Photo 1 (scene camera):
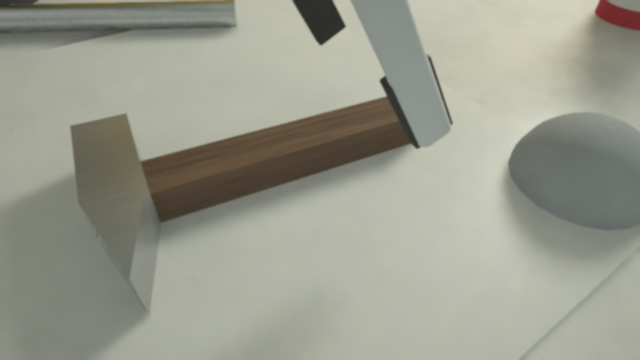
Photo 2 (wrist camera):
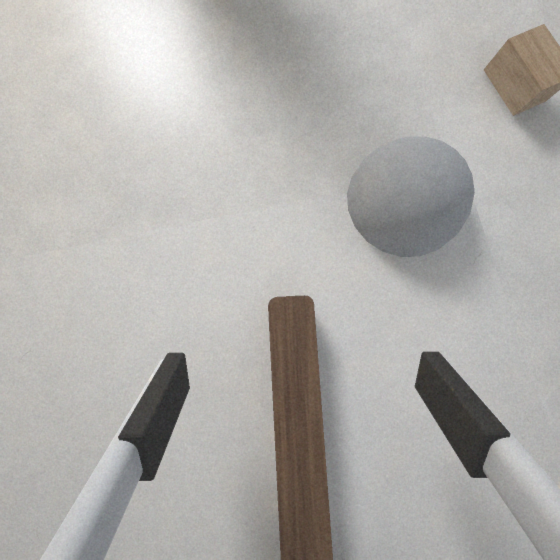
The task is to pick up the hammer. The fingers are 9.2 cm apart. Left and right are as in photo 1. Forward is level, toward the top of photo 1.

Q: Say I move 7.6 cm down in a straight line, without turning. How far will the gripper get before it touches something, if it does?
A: About 4.0 cm
